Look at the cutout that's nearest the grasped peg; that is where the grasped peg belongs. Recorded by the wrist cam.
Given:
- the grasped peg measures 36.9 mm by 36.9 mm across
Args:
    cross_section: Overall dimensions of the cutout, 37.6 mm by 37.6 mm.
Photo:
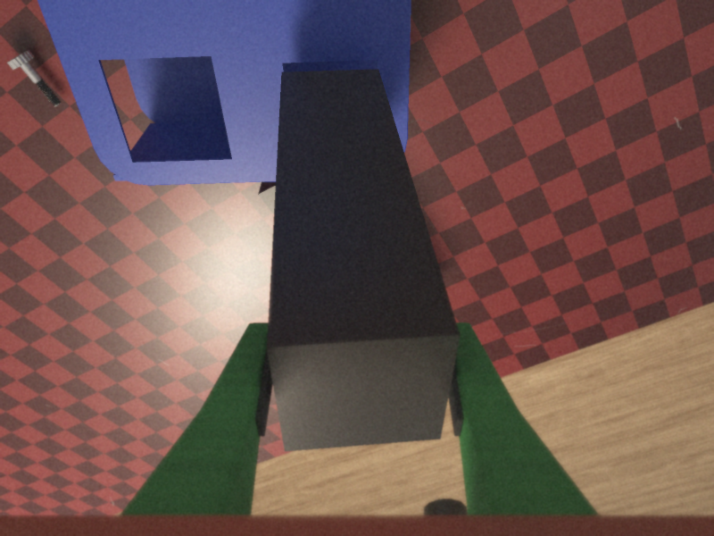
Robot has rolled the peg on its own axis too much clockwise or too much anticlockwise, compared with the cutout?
clockwise
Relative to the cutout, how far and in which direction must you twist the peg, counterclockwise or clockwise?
Twist it 1.9° counterclockwise.
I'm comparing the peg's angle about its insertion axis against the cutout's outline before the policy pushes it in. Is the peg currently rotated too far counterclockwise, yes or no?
No.
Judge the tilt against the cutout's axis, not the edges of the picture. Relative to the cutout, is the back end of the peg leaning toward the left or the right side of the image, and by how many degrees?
Toward the right side, 5.3 degrees
